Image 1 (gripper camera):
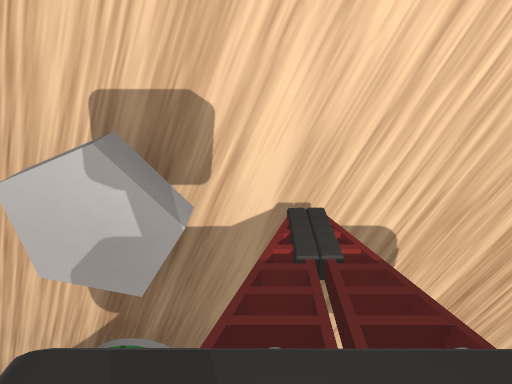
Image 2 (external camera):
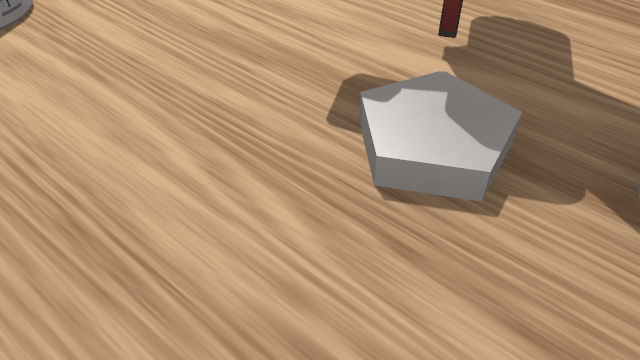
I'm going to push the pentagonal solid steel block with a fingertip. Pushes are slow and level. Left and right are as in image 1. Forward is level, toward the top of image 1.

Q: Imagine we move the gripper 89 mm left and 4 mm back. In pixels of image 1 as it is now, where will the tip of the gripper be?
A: (105, 224)

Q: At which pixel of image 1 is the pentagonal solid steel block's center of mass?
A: (102, 221)

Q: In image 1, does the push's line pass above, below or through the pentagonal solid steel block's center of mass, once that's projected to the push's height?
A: Through it

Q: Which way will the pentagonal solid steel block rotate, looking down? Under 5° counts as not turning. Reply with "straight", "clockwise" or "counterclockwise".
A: straight

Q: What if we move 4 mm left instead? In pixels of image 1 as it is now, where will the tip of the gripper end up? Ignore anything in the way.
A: (295, 217)

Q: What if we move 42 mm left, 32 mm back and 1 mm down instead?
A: (214, 271)
